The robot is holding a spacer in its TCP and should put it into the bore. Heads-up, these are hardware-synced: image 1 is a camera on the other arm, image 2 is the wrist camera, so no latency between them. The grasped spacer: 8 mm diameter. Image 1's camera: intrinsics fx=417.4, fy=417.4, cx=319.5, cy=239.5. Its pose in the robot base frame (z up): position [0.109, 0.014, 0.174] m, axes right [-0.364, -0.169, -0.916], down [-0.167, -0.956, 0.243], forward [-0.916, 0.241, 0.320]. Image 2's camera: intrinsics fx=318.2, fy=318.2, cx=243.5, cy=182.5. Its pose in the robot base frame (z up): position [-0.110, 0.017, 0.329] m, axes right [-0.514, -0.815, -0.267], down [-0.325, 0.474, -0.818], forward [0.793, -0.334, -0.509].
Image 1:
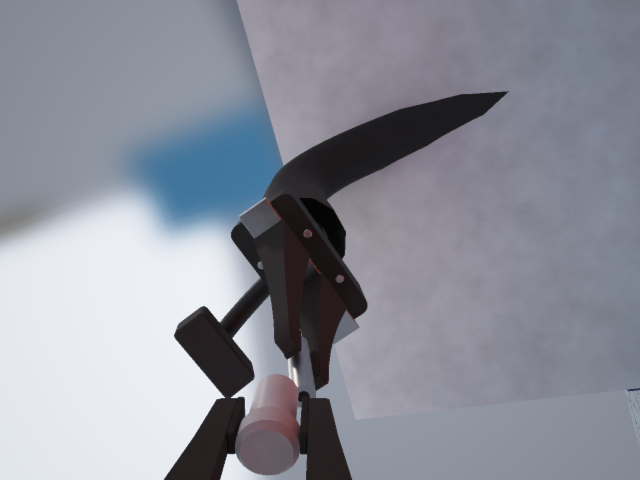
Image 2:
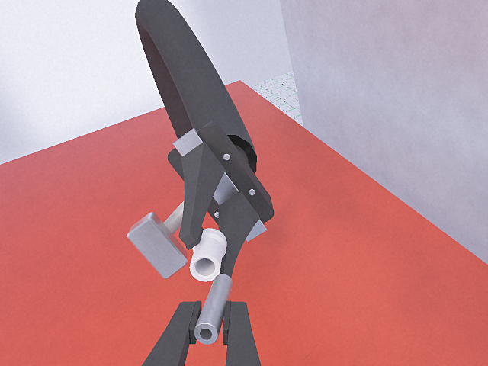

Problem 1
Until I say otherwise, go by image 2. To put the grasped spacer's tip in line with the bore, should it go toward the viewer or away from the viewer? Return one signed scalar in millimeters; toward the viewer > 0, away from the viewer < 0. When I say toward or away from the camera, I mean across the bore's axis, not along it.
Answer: 2
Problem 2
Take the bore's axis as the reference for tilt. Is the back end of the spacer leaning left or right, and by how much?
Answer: Left, 7°
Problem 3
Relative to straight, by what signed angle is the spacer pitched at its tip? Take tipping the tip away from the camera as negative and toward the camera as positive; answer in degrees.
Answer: -2°
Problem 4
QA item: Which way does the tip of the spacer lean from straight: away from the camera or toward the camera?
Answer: The tip leans 2° away from the camera.
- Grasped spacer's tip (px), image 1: (303, 396)
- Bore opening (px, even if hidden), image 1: (276, 393)
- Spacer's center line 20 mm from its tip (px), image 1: (299, 360)
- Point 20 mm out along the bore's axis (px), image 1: (282, 358)
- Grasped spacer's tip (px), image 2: (223, 282)
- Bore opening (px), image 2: (204, 268)
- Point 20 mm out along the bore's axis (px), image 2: (198, 298)
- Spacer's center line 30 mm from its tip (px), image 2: (206, 333)
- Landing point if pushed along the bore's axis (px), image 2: (223, 276)
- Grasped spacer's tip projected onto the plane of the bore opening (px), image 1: (302, 406)
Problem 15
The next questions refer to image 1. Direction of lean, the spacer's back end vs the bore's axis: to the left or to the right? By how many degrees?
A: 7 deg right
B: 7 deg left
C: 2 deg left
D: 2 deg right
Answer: B
